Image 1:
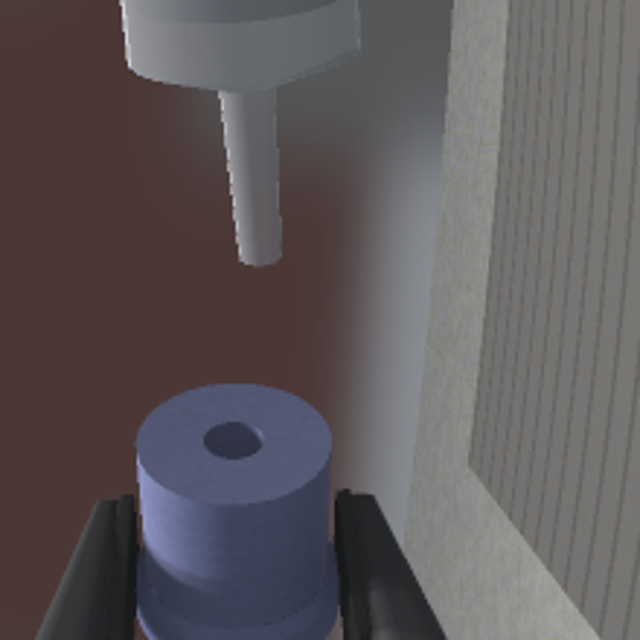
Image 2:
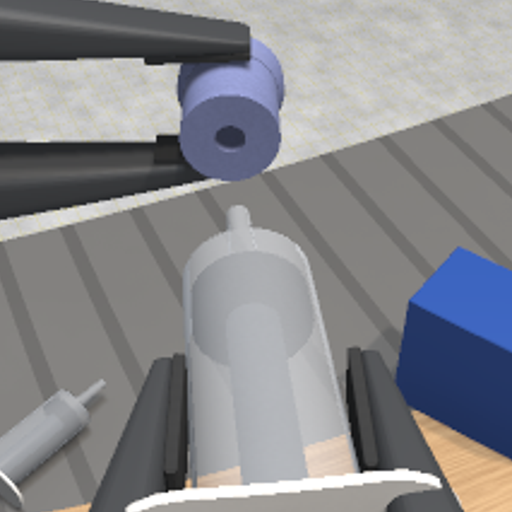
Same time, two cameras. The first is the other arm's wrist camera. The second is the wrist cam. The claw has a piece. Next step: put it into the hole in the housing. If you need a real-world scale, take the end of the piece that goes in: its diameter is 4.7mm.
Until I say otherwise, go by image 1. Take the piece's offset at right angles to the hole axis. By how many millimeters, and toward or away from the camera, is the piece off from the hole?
1 mm away from the camera.
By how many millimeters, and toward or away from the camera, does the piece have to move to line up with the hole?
1 mm toward the camera.
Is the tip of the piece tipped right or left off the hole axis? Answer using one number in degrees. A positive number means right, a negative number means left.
+4
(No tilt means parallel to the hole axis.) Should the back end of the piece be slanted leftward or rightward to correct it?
It should be slanted rightward.
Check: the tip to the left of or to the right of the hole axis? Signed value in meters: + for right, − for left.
+0.003
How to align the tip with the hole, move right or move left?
Left
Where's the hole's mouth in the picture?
[233, 440]
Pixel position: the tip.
[260, 256]
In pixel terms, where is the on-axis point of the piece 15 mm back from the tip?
[247, 96]
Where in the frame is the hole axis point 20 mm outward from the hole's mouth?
[229, 263]
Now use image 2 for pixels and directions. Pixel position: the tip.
[237, 214]
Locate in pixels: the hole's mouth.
[230, 139]
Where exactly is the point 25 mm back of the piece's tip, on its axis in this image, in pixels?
[250, 304]
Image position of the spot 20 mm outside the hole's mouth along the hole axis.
[229, 201]
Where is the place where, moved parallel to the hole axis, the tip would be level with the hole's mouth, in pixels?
[237, 151]
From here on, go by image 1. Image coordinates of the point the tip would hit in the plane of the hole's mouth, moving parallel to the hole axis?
[262, 431]
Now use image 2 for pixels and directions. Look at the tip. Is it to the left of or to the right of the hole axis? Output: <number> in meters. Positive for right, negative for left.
+0.001
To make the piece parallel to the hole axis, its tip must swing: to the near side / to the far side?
Near side
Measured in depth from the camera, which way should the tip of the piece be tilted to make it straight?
Toward the camera
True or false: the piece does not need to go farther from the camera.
True
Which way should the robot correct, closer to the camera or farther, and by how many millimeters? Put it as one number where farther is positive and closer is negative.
-3 mm
